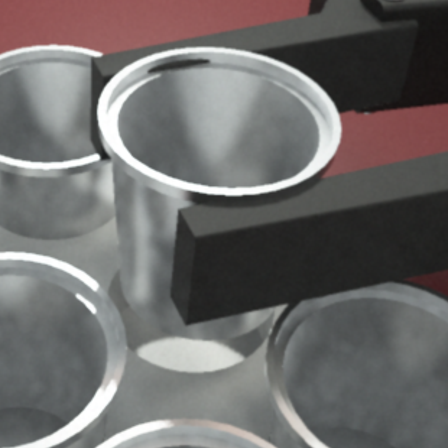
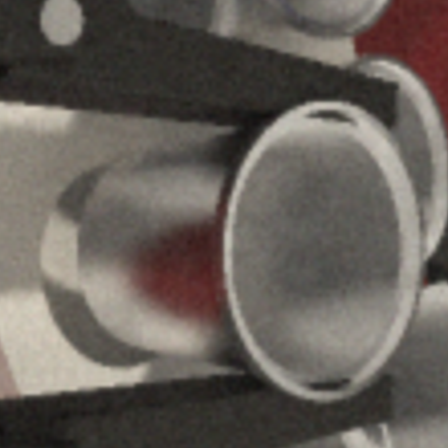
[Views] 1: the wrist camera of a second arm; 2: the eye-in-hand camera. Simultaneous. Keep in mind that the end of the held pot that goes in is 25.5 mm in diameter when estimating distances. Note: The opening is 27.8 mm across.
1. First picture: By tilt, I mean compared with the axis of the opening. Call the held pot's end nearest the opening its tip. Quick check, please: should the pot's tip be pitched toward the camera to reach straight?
No
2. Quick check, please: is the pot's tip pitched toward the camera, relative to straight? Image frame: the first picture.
Yes
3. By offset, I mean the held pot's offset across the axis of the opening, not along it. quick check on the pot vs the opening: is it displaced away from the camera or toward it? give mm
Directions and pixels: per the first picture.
toward the camera, 1 mm
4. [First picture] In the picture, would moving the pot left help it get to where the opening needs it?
Yes
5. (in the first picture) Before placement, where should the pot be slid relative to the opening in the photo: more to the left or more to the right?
It should be slid more to the left.
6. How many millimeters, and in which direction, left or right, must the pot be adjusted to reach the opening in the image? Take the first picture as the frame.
1 mm, left
